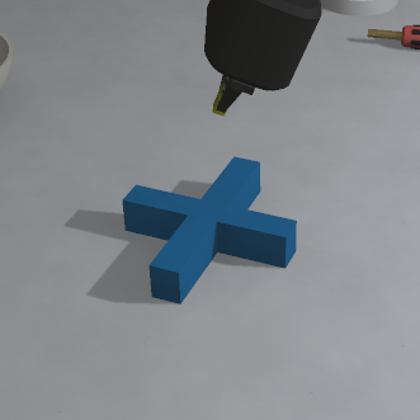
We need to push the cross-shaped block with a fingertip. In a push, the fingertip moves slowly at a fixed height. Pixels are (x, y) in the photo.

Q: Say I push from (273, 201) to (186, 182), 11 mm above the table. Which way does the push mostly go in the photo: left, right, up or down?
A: left

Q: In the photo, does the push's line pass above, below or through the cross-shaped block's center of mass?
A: Above it

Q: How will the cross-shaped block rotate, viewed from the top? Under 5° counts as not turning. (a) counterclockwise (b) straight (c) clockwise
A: a
